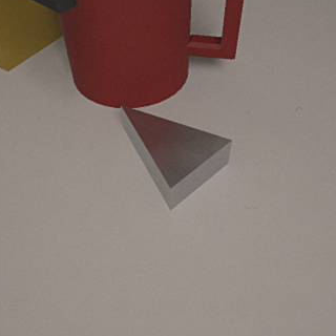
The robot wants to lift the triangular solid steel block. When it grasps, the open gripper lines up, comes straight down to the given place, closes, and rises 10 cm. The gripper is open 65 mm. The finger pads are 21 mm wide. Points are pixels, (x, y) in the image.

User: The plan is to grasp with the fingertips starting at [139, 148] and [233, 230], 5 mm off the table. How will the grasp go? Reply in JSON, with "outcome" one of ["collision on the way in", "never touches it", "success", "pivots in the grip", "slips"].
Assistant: {"outcome": "collision on the way in"}
